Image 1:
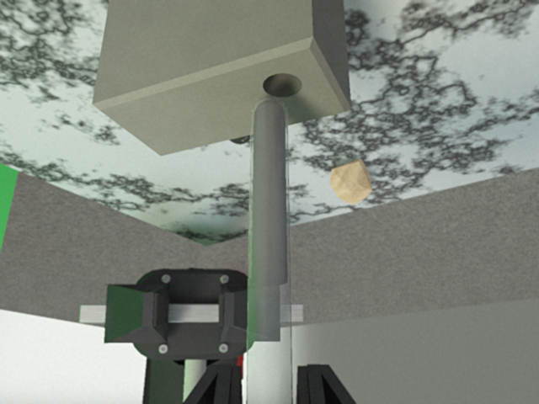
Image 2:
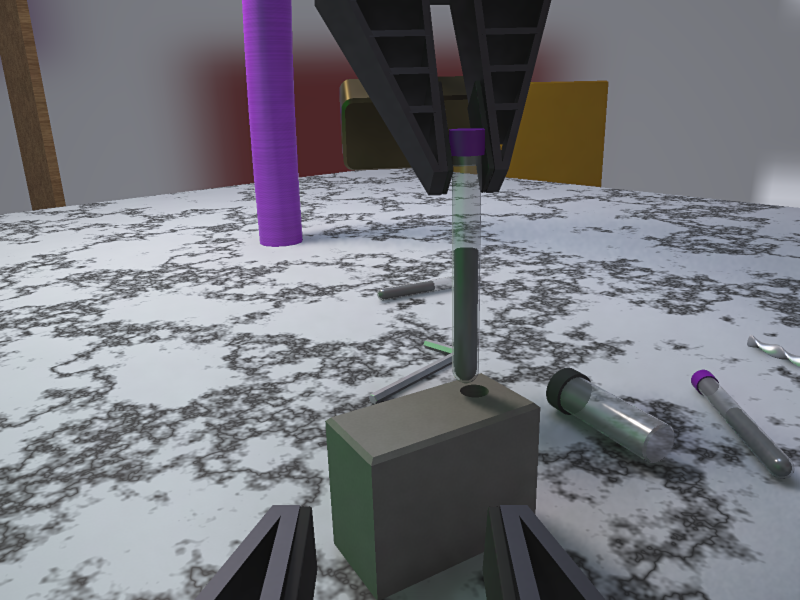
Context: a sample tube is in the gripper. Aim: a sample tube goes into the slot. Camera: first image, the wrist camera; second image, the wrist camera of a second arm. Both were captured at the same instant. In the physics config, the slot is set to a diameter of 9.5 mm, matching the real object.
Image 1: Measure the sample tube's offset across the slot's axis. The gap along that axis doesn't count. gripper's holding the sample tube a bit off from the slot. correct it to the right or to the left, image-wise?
to the right
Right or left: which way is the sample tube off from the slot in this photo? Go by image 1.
It's off to the left.
